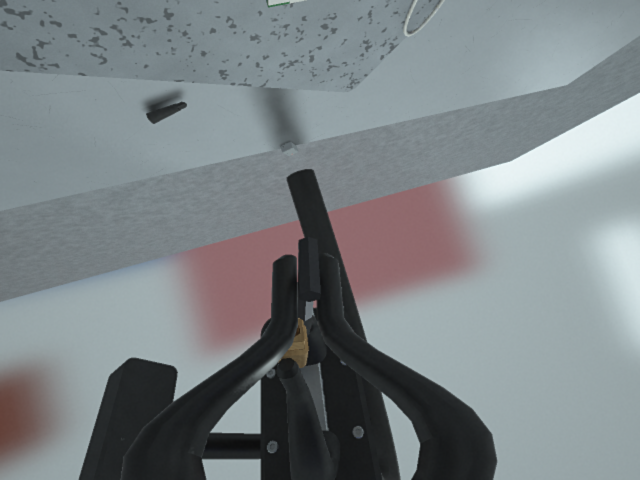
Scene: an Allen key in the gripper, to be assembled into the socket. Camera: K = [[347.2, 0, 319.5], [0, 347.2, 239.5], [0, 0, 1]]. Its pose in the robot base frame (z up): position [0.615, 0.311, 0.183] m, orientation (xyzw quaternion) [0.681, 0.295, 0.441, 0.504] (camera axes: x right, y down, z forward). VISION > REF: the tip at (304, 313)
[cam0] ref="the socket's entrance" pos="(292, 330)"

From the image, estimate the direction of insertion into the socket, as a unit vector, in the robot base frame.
[0.65, -0.60, 0.47]
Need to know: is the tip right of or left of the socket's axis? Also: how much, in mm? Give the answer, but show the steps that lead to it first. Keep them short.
Tip at (304, 313), socket at (292, 330)
Gap along the axis ≈ 13.8 mm
Pushed straight in, it lands at (302, 332)
Its miss has a component of 9.8 px right
Scale that way ≈ 3.03 px/mm
Offset = 9.8 / 3.03 = 3.2 mm
Answer: 3.2 mm right
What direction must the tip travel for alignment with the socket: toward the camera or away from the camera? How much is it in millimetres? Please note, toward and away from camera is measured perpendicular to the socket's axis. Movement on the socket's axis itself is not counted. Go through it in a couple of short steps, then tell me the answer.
Tip at (304, 313), socket at (292, 330)
Gap along the axis ≈ 13.8 mm
Pushed straight in, it lands at (302, 332)
Its miss has a component of 1.3 px toward the camera
Scale that way ≈ 2.89 px/mm
Offset = 1.3 / 2.89 = 0.4 mm
Answer: 0.4 mm away
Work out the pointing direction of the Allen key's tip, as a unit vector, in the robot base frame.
[0.66, -0.58, 0.47]
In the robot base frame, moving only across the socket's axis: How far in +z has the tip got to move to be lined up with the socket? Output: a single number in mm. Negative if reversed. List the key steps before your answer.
Move right ≈ -3.2 mm, along [0.47, 0.80, 0.38]
Move away from the camera ≈ 0.4 mm, along [0.60, 0.02, -0.80]
z: -3.2 × 0.38 + 0.4 × -0.8 = -1.5 mm
Answer: -1.5
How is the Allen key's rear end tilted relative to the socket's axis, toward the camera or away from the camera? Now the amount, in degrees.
0 deg
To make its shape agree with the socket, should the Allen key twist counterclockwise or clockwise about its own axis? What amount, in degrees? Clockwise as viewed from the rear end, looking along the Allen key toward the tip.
5 deg counterclockwise
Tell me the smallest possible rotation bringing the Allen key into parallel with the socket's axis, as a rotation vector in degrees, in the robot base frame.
[1, 0, -1]
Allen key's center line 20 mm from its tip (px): (306, 279)
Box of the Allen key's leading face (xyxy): [297, 306, 311, 321]
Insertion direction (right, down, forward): [-0.08, 0.61, 0.79]
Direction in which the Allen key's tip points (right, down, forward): [-0.06, 0.60, 0.80]
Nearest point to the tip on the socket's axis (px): (293, 311)
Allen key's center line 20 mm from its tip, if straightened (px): (308, 279)
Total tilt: 1 deg
